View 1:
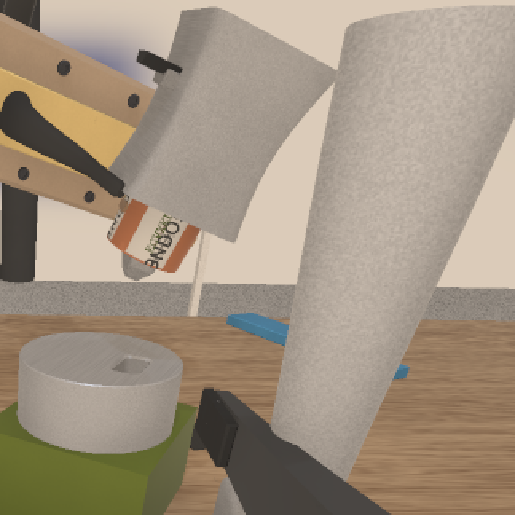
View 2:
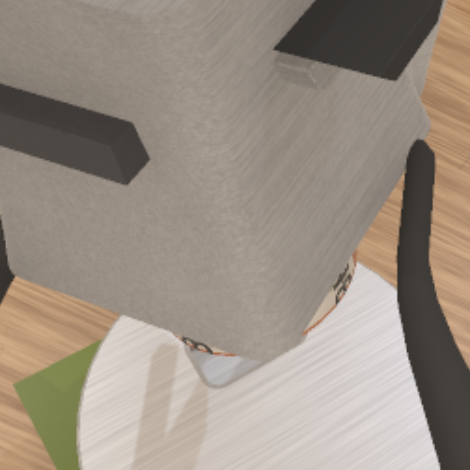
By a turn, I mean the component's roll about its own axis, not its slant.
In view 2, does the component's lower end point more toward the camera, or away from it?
away

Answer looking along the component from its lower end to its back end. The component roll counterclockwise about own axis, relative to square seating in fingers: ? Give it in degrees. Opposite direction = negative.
21

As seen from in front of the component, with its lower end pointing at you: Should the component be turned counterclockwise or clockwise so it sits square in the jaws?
clockwise

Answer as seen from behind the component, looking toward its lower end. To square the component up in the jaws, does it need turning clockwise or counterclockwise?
counterclockwise
